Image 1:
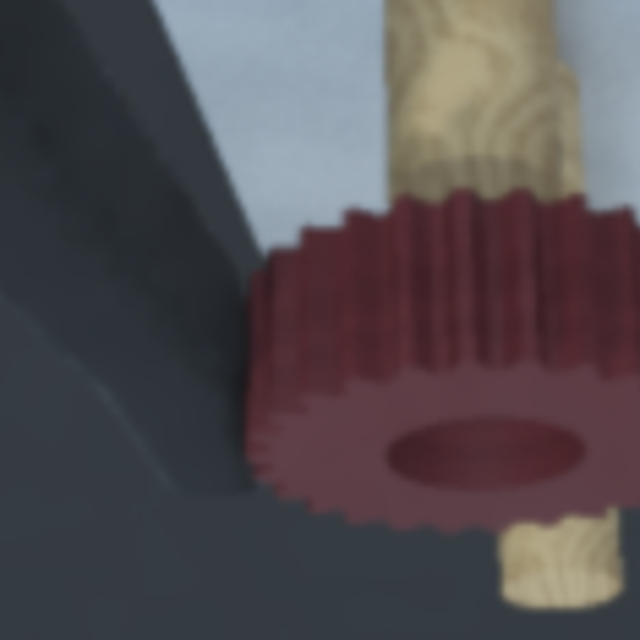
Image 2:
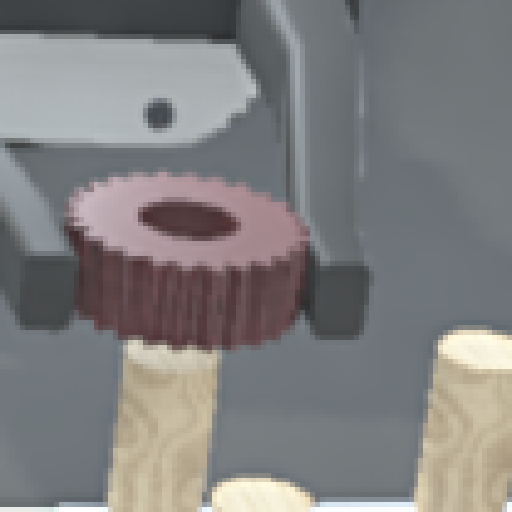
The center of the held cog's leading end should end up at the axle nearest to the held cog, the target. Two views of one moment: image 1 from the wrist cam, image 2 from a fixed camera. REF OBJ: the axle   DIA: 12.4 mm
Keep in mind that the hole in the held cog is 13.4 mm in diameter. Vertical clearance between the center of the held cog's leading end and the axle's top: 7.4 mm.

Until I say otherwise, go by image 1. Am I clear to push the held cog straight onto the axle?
Yes. It's lined up and straight, so slide it straight on.
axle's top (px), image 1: (475, 198)
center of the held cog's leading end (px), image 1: (479, 295)
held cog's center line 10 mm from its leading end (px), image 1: (484, 433)
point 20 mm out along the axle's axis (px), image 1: (485, 470)
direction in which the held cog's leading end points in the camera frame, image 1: [-0.04, -0.93, 0.36]
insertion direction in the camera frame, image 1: [-0.04, -0.93, 0.37]
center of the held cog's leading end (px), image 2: (179, 301)
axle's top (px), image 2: (172, 353)
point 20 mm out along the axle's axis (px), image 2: (189, 211)
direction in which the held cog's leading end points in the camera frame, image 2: [-0.10, 0.89, 0.45]
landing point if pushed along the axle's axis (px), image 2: (172, 353)
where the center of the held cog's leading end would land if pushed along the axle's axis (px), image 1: (476, 198)
